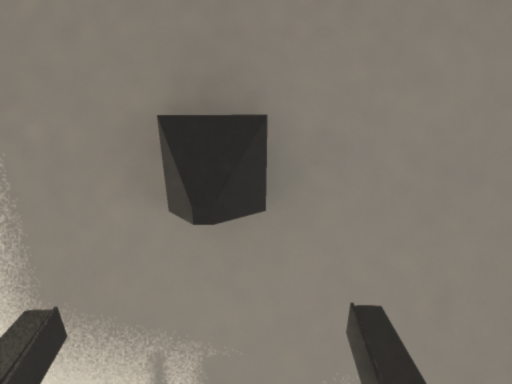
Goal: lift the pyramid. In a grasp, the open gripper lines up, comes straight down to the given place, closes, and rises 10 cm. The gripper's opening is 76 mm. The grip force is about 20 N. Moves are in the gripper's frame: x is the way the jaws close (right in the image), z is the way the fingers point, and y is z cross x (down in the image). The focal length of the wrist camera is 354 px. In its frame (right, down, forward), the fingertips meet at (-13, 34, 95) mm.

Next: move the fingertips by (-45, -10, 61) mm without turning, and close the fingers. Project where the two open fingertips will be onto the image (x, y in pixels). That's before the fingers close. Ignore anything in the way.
(17, 189) and (204, 187)

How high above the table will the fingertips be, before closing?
28 mm

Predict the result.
A finger hits the pyramid on the way in.

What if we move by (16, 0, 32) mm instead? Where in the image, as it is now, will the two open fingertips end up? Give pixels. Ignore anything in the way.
(153, 248) and (371, 246)

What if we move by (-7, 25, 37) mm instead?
(107, 295) and (300, 292)

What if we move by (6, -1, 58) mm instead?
(142, 210) and (327, 208)
